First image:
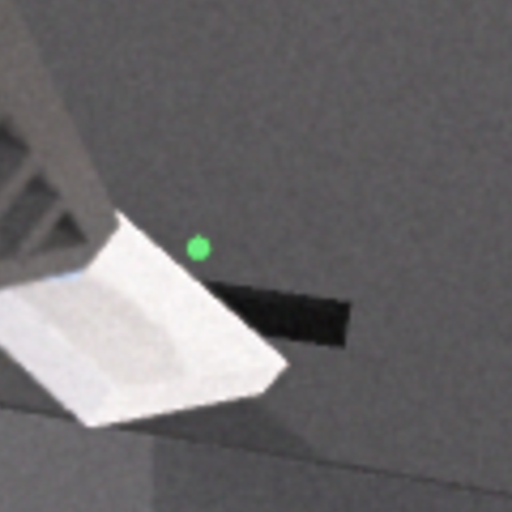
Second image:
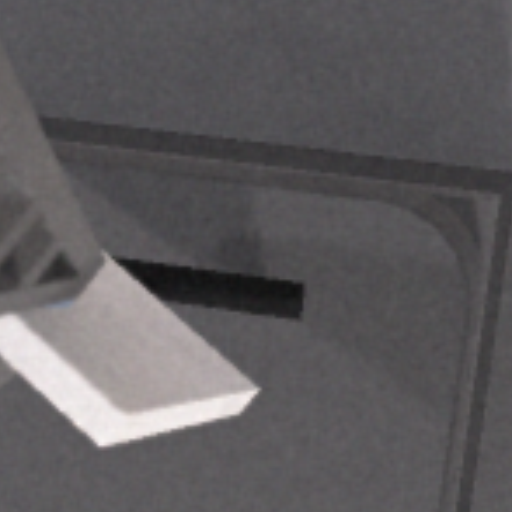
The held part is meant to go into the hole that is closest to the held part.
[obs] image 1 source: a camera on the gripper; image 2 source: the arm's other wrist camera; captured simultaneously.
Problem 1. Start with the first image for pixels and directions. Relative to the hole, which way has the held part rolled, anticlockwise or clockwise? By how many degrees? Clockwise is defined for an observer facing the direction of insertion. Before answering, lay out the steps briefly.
Across its tip, its midline runs from (139, 281) to (163, 252)
Matched to the hole, that would run from (149, 286) to (154, 247)
So it's rolled about 32° clockwise
So: Clockwise, 32°
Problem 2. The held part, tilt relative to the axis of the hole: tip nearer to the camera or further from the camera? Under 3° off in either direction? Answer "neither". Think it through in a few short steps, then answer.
If it were straight, the held part would be seen about 21° from end-on
It's seen about 17° from end-on
Its rear end leans 21 - 17 = 4° nearer to the camera, so its tip points further from the camera
So: Further
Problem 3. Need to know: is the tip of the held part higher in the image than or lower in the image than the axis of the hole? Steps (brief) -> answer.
Tip at (151, 267), hole at (190, 301)
Gap along the axis ≈ 11.3 mm
Pushed straight in, it lands at (192, 280)
Its miss has a component of 20.1 px toward the top of the picture
Scale that way ≈ 10.77 px/mm
Offset = 20.1 / 10.77 = 1.9 mm
So: Higher
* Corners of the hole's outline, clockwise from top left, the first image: (46, 256), (352, 301), (344, 349), (38, 300)
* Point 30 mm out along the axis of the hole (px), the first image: (71, 264)
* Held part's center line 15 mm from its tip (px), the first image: (99, 266)
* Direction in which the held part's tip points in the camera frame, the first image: [0.32, 0.00, 0.95]
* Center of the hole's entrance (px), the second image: (170, 283)
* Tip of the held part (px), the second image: (147, 311)
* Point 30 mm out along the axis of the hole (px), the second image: (105, 313)
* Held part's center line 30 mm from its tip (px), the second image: (57, 312)
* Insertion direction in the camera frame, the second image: [0.27, -0.11, 0.96]
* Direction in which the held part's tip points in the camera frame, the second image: [0.32, 0.00, 0.95]
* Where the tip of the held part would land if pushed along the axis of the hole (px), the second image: (170, 300)
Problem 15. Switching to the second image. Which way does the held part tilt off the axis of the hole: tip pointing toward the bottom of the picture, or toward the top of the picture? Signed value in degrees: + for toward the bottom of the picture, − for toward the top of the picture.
6
